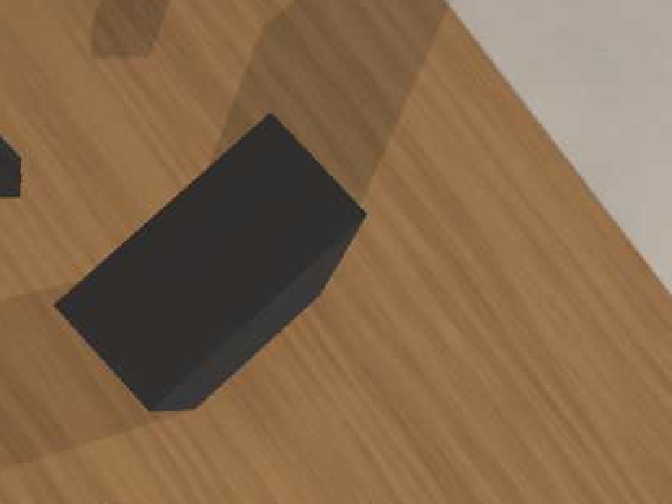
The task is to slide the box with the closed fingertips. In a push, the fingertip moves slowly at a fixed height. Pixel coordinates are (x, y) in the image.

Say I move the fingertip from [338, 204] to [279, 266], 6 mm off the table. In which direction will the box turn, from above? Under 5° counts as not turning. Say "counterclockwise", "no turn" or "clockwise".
no turn
